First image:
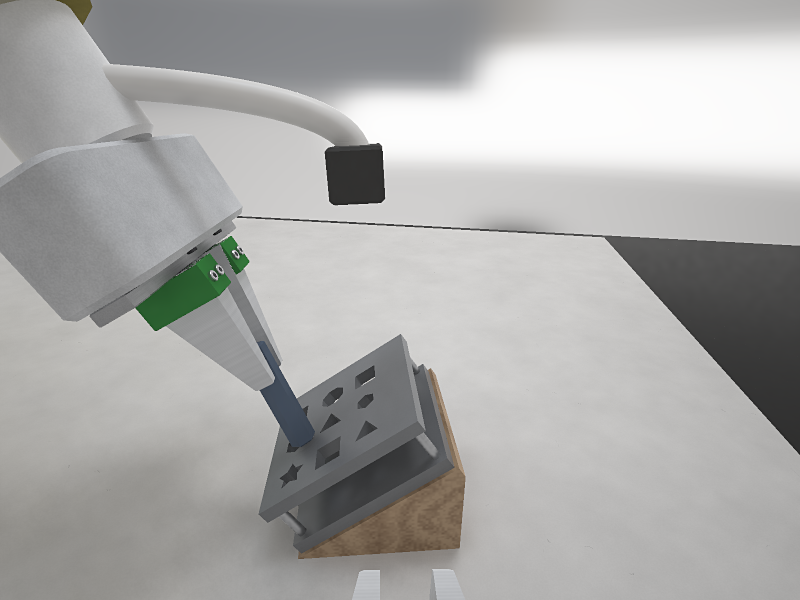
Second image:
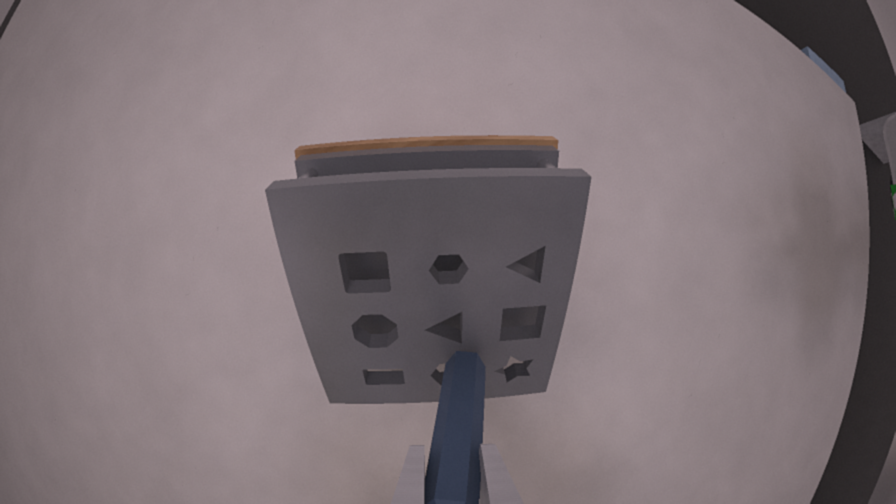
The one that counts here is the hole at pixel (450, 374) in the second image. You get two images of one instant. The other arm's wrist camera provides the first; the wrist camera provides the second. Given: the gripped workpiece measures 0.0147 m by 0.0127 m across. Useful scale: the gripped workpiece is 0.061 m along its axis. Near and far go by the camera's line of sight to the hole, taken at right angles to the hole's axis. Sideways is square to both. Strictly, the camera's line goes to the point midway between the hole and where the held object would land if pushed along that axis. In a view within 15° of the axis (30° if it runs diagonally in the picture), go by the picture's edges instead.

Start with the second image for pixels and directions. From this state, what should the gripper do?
Swing the gripped workpiece's tail end 9 deg right and 9 deg farther from the camera, pivoting on its tip. Roll it 3 deg counterclockwise, as seen from its tail end. Move the gripped workpiece 6.3 mm left and 7.4 mm farther from the camera. Then slide it straight in.

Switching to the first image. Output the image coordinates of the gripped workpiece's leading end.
x=304, y=440

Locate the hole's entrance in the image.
x=296, y=442

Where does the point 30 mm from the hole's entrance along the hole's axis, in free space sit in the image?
x=262, y=407

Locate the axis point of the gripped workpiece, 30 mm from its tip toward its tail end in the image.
x=279, y=395

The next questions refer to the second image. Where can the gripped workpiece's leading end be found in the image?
x=465, y=363

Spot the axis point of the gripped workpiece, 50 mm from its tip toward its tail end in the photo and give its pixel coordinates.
x=452, y=479

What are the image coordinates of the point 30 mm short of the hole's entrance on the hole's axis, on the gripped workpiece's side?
x=456, y=441

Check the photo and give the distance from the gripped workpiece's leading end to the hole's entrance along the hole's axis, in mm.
1.9 mm

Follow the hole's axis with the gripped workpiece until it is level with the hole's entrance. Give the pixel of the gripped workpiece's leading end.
x=465, y=359

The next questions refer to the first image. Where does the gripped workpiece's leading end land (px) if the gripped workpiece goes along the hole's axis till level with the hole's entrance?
x=306, y=442

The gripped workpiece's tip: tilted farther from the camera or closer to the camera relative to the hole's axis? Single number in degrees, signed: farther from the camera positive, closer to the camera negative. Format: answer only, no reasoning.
-4

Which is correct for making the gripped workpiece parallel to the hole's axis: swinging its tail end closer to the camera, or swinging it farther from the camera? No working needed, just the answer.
Closer
